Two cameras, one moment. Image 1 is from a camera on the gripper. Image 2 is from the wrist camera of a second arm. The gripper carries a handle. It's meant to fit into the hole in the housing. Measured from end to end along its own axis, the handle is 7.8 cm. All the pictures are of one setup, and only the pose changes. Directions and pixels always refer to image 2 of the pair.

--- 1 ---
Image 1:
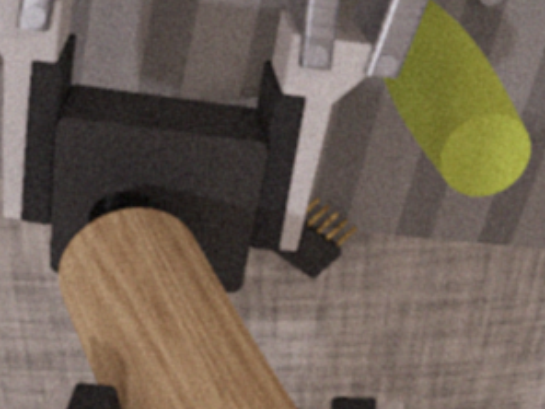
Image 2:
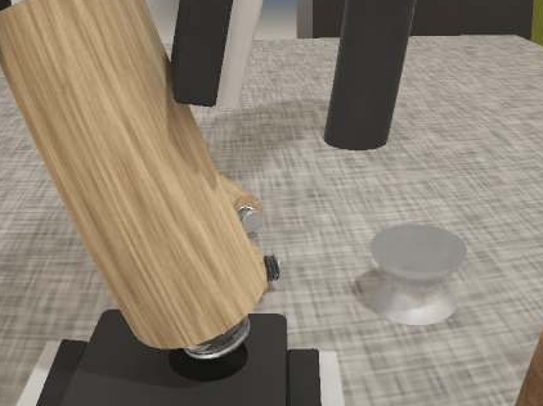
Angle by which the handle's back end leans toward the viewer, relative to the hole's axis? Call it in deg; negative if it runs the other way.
1
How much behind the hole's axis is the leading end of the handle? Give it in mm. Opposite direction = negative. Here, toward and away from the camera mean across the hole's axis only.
2.5
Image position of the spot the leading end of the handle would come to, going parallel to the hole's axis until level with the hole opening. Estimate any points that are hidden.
[218, 347]

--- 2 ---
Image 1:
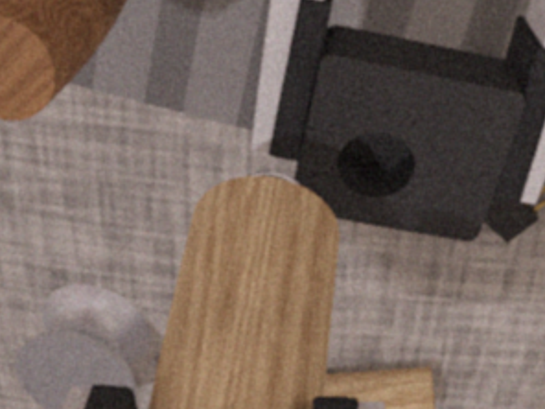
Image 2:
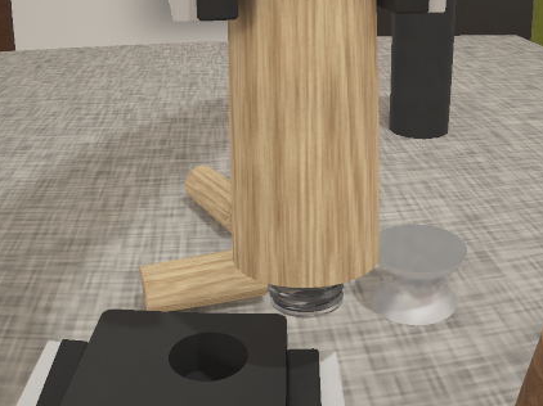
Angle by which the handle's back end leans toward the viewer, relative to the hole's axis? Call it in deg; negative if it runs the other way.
-6
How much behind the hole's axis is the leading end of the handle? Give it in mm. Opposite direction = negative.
4.9
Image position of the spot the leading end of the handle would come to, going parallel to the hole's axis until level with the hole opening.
[306, 338]

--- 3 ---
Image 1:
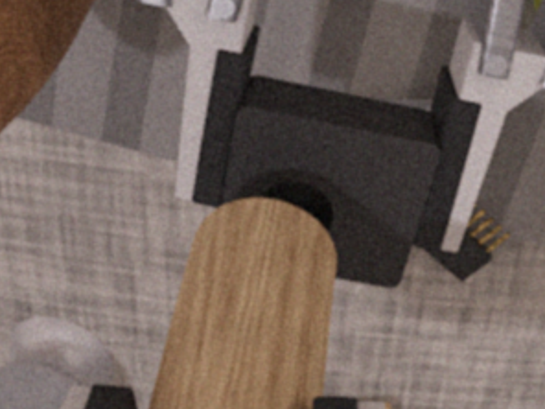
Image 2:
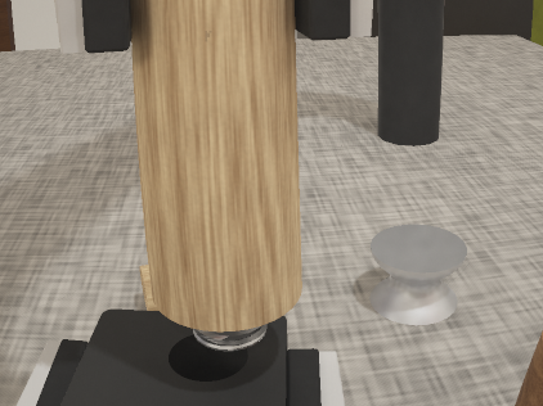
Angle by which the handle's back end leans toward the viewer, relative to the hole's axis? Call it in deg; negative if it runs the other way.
0
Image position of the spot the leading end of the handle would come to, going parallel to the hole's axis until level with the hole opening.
[231, 354]

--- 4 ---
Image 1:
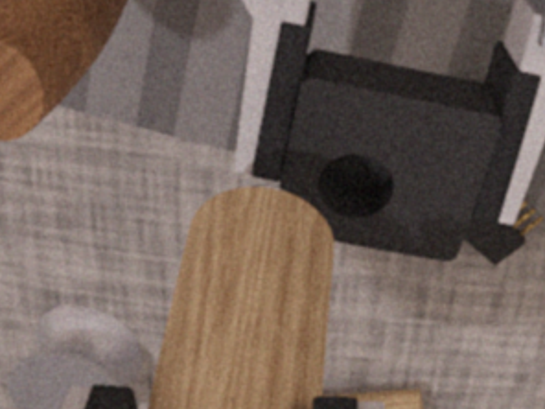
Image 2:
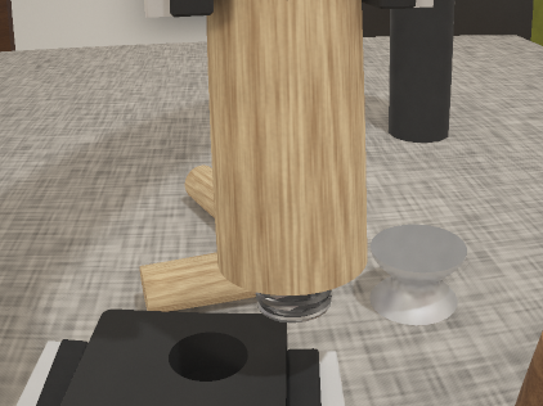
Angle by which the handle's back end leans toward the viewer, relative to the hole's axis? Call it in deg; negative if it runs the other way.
-4
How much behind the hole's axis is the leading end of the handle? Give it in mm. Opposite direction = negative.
2.4
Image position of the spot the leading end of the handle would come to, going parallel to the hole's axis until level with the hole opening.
[294, 344]
